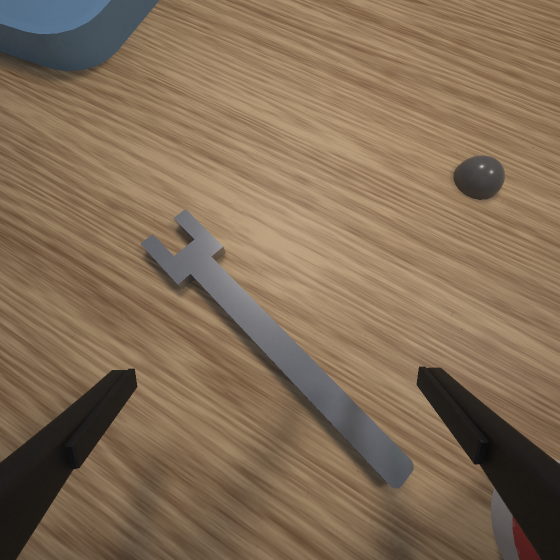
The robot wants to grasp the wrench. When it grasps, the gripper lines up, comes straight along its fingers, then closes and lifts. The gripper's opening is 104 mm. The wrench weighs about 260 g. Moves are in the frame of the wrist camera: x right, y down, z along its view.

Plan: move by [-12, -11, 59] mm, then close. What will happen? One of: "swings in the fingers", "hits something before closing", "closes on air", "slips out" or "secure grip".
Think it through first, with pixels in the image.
Open fingertips: [164, 325] and [349, 324]
Their height above the table: 9 mm
Way in: clear.
The fingers overlap it by 4 mm from their tips.
They meet a corner or a slope.
That's too steep for friction to hold.
Answer: slips out

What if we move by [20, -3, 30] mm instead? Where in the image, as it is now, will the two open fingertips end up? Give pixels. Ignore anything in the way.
[209, 350] and [431, 349]
